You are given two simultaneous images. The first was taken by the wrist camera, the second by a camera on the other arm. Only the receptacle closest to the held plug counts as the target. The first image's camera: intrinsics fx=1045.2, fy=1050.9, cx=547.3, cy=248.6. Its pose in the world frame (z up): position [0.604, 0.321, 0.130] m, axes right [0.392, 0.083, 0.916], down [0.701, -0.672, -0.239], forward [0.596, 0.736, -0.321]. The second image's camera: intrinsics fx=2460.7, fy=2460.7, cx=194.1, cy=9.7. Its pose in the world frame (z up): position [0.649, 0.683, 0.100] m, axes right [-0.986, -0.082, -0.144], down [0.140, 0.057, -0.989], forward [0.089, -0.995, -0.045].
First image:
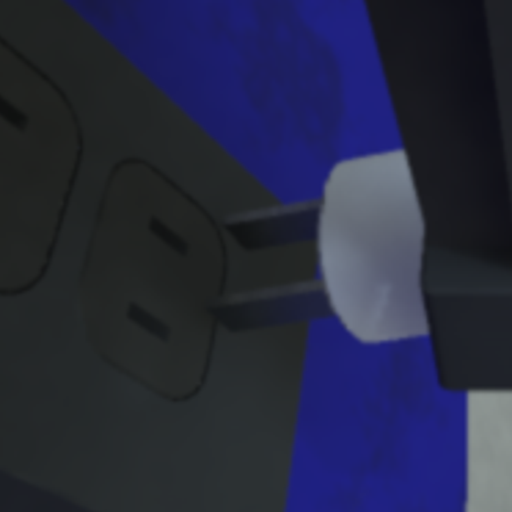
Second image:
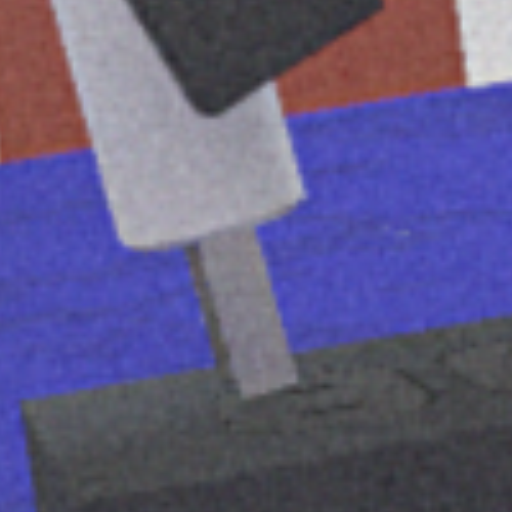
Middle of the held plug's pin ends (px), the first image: (225,274)
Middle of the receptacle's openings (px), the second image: (320,399)
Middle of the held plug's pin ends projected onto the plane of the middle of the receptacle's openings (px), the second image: (263,417)
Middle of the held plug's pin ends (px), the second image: (259,384)
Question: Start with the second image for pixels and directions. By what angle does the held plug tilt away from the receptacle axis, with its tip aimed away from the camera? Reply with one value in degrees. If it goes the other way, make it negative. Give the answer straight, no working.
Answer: 0
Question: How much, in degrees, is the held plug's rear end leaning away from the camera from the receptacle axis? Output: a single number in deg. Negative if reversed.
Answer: 0
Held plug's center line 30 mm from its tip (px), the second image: (184,121)
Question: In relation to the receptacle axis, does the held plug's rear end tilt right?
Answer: No
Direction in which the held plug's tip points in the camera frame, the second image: [0.27, 0.96, 0.05]
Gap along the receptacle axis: 4 mm
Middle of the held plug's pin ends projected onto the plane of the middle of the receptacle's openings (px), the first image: (202,280)
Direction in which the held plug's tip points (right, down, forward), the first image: [-0.96, 0.16, 0.23]
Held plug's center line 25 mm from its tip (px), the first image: (401,243)
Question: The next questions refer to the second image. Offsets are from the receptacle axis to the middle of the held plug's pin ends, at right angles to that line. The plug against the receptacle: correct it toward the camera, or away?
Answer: away
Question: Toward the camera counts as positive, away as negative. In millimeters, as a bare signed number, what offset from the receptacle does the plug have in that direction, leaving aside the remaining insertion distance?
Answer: 5
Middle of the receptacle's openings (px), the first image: (159,278)
